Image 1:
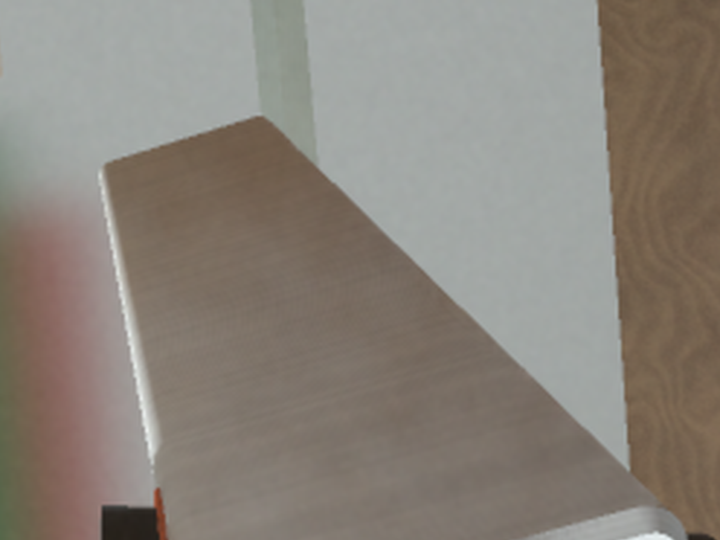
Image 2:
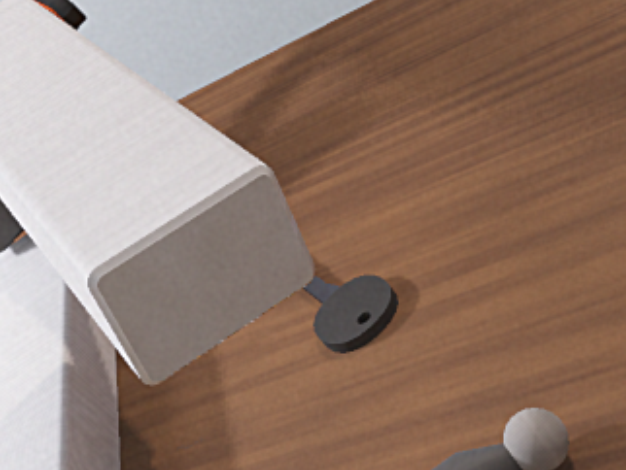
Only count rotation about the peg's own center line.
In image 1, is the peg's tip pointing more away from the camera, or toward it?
Away
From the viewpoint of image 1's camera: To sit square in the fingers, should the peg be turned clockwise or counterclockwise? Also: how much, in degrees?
Clockwise, 18.6°
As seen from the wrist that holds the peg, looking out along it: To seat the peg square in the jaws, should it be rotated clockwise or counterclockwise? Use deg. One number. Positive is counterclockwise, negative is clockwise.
-18.6
